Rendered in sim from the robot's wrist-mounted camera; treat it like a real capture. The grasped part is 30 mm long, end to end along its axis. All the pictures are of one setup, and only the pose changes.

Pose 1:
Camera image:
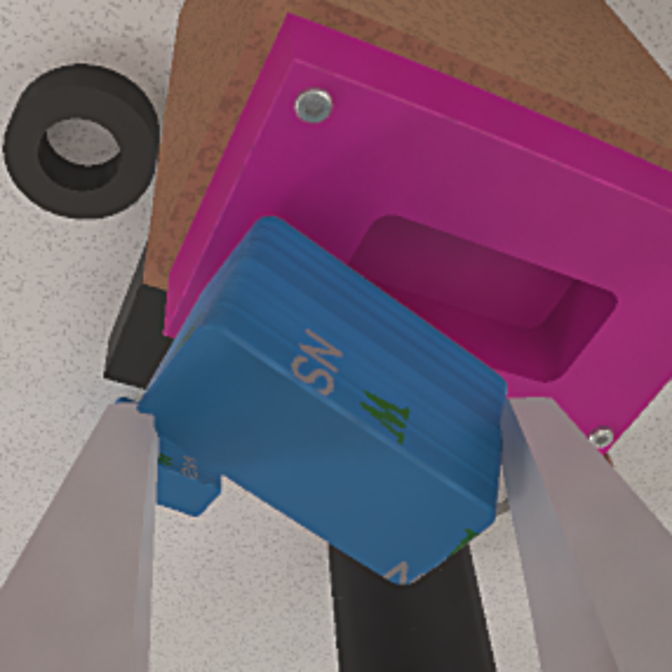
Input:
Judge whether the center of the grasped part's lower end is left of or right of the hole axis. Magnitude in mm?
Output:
left, 21.2 mm
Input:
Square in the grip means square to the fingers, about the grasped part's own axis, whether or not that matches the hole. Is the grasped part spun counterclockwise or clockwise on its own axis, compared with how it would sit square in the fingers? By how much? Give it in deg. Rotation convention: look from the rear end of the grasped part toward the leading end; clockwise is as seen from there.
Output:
clockwise, 31°
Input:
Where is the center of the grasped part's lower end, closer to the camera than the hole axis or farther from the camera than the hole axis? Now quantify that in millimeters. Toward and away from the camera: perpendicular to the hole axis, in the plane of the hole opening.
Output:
closer, 7.8 mm

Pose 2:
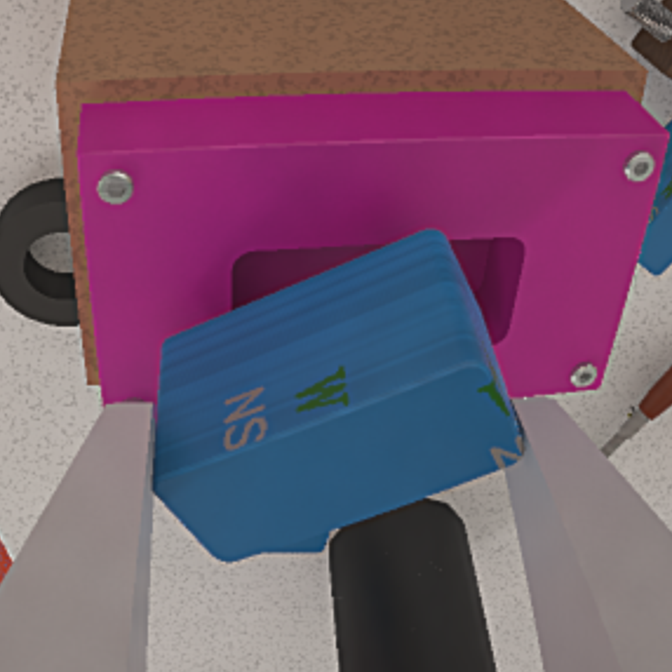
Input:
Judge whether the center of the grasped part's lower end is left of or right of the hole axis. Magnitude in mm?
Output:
left, 10.5 mm
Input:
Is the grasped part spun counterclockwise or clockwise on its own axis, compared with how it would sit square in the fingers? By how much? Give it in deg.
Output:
counterclockwise, 28°
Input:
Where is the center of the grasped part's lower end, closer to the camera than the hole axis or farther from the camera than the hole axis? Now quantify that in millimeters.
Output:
closer, 4.3 mm

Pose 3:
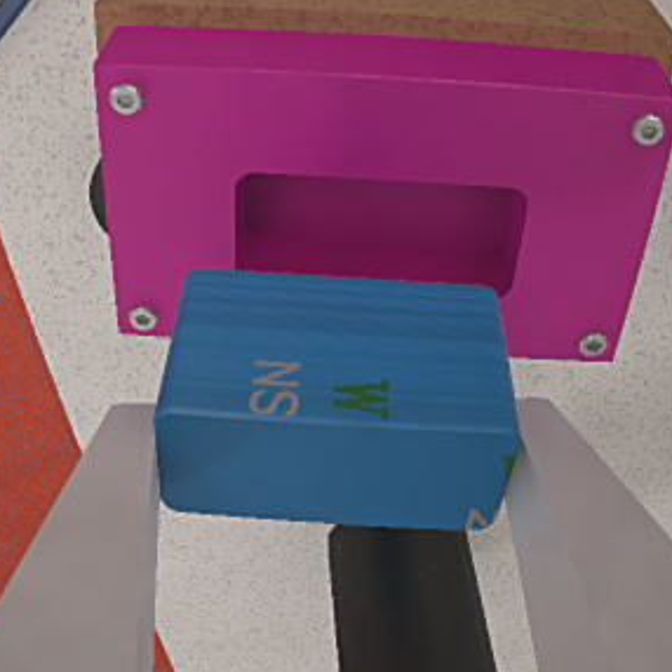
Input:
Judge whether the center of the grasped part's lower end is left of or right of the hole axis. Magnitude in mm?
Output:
left, 6.5 mm
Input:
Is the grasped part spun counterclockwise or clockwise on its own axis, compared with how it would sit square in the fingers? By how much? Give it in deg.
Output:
0°
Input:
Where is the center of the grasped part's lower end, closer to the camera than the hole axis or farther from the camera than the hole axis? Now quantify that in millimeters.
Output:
farther, 4.4 mm

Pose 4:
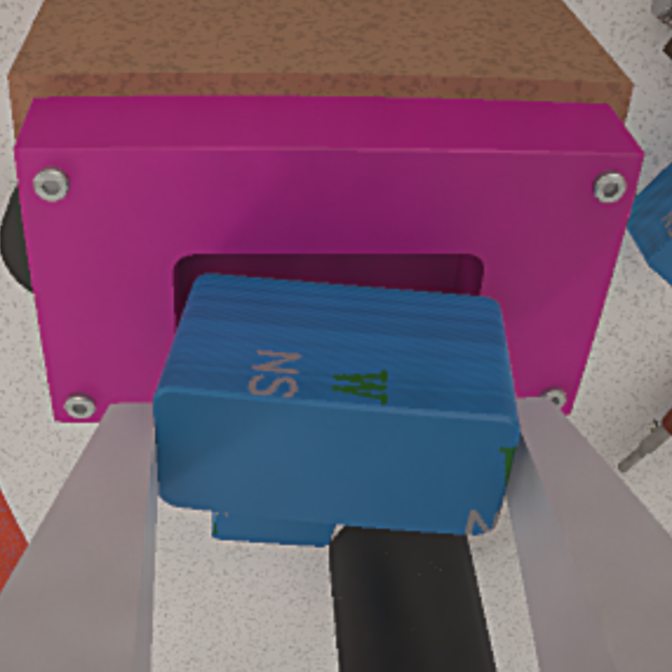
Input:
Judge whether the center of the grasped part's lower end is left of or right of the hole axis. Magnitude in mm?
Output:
right, 1.8 mm
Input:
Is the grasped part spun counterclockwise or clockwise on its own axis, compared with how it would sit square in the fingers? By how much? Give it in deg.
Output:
0°
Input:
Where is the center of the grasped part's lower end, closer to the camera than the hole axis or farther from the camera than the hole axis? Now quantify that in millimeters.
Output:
farther, 2.7 mm

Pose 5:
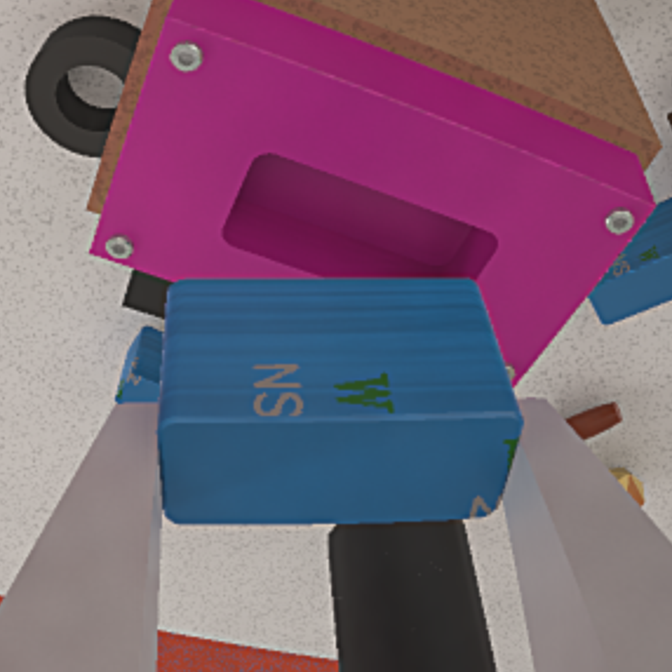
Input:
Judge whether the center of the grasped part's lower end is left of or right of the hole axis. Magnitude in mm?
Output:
left, 5.9 mm
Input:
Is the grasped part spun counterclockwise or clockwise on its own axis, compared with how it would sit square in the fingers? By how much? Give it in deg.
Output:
0°
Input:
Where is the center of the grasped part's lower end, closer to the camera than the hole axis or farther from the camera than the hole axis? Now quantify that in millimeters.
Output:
closer, 7.0 mm

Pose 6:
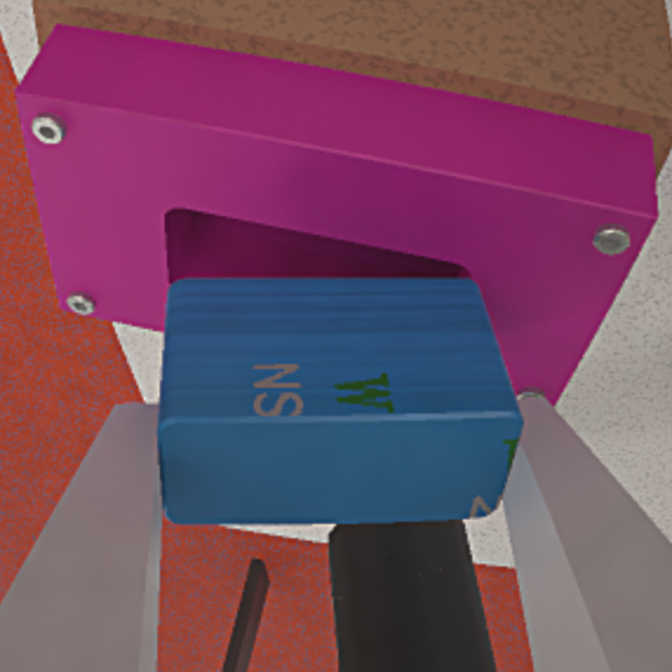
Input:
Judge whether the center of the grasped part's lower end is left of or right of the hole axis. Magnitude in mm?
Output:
right, 3.6 mm
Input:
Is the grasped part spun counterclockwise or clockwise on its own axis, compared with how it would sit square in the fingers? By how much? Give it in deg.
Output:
0°
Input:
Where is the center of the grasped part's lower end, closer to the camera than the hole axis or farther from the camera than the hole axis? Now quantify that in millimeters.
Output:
farther, 0.7 mm

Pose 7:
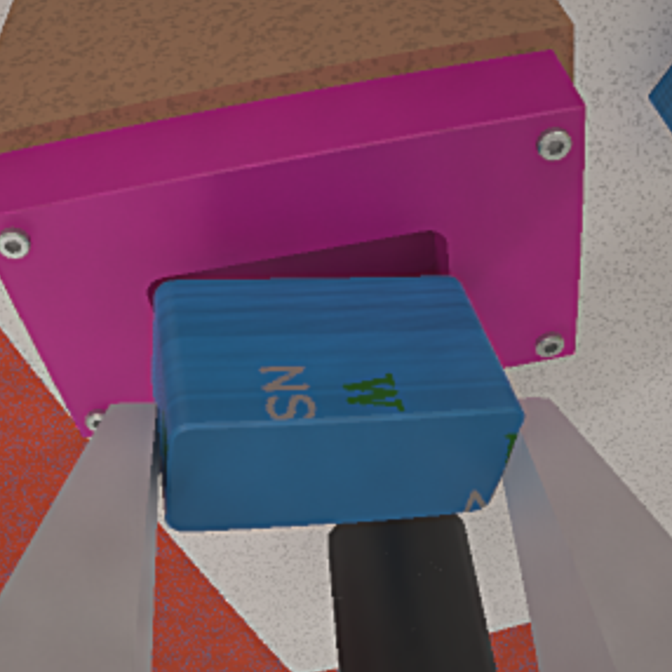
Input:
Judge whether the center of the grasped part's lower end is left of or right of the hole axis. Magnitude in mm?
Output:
left, 0.2 mm
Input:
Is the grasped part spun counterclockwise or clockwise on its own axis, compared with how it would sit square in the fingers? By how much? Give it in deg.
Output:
clockwise, 4°
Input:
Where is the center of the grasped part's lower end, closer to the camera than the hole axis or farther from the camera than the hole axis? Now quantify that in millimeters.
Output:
closer, 3.3 mm
